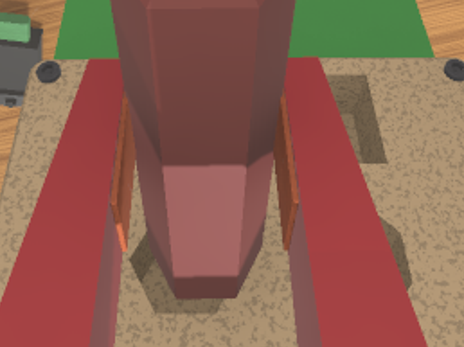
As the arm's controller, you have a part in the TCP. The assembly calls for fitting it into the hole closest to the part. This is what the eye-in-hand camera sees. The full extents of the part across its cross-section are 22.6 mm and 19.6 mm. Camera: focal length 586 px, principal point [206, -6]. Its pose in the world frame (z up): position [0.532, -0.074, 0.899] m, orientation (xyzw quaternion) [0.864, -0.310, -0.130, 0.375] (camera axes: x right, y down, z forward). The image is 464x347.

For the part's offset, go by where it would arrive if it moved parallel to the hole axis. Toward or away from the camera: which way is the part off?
Away from the camera

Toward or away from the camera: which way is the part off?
Away from the camera

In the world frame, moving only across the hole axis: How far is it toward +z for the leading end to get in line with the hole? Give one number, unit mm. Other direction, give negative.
1

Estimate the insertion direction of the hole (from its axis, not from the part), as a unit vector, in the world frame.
[-0.64, -0.77, 0.00]

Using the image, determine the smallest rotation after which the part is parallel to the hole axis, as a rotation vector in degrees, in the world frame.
[3, -2, 0]

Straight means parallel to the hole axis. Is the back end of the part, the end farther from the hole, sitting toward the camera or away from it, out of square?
Away from it

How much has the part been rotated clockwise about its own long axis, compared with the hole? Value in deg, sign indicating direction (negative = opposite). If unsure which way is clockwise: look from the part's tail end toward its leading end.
0

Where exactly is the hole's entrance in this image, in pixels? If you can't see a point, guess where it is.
[186, 259]

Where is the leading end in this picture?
[205, 249]

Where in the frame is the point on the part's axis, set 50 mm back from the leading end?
[204, 98]

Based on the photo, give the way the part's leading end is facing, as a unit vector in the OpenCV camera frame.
[0.00, 0.73, 0.68]

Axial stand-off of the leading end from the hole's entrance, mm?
1 mm

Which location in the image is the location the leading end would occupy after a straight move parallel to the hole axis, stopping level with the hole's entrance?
[205, 251]
